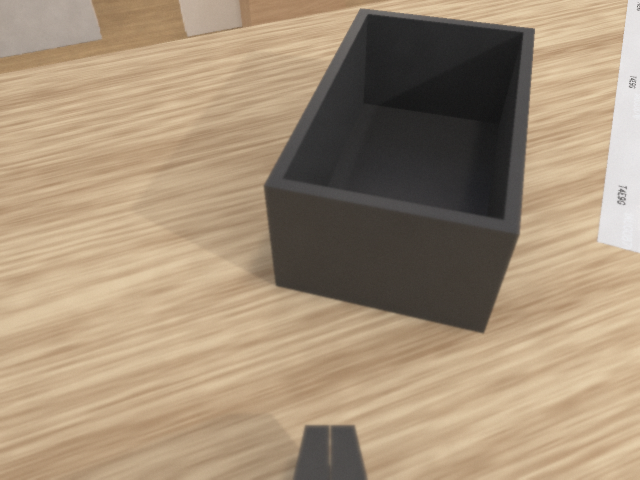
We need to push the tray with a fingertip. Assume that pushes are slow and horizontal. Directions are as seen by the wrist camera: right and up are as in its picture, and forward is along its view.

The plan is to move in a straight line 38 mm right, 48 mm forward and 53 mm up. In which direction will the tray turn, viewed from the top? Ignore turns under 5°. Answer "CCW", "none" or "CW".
CCW

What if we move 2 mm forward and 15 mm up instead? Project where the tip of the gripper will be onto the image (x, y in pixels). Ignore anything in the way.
(329, 391)

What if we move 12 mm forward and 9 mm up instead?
(329, 403)

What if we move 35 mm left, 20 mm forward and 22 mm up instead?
(202, 348)

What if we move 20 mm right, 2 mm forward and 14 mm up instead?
(412, 395)

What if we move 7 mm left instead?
(299, 456)
